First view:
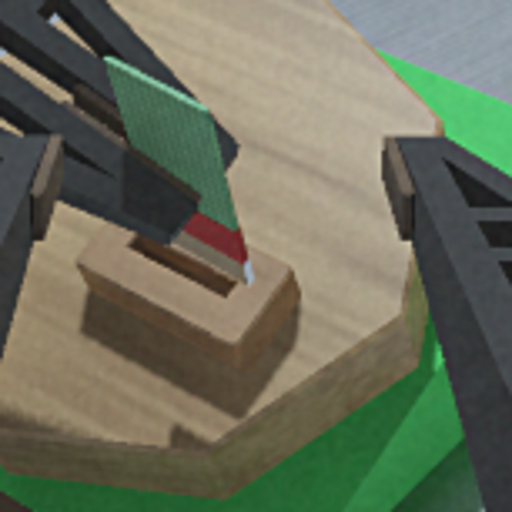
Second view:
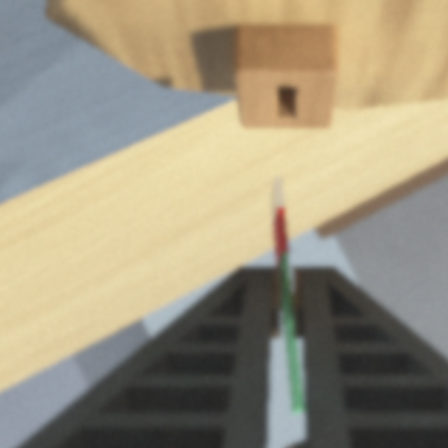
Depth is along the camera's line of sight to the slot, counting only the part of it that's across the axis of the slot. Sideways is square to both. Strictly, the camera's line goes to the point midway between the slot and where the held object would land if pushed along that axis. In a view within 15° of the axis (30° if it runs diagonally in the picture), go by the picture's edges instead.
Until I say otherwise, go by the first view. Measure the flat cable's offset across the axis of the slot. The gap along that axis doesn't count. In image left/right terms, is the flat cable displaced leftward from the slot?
No

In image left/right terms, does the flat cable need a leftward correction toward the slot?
Yes

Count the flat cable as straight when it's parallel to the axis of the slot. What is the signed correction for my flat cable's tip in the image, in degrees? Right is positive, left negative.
5°

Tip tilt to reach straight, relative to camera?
3° away from the camera.

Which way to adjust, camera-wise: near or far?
Far.

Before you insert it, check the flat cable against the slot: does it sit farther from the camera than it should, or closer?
Closer

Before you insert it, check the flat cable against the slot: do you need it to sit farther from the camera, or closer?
Farther
